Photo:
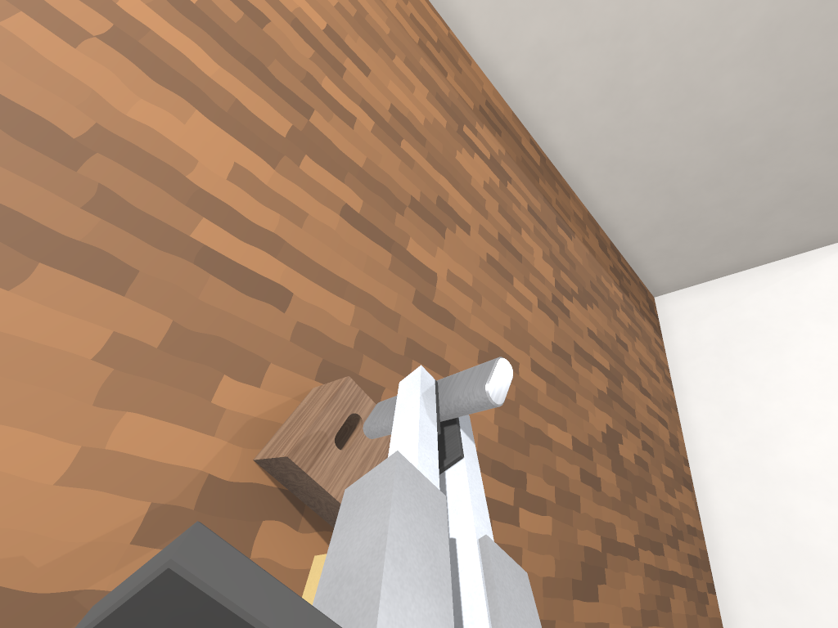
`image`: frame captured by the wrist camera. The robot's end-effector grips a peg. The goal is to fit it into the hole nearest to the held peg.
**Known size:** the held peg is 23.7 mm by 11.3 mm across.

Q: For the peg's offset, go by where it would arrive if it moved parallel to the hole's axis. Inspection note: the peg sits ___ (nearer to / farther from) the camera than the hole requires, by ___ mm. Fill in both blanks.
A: Farther from, 2 mm
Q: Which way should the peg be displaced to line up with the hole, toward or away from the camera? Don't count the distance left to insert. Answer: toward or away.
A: toward
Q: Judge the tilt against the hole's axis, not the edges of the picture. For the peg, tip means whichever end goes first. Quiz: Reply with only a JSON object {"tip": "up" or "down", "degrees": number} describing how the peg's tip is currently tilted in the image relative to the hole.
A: {"tip": "down", "degrees": 4}
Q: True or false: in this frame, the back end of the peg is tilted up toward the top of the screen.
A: True
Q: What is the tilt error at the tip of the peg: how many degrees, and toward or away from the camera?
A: 4° away from the camera
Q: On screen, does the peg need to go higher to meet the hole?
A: No
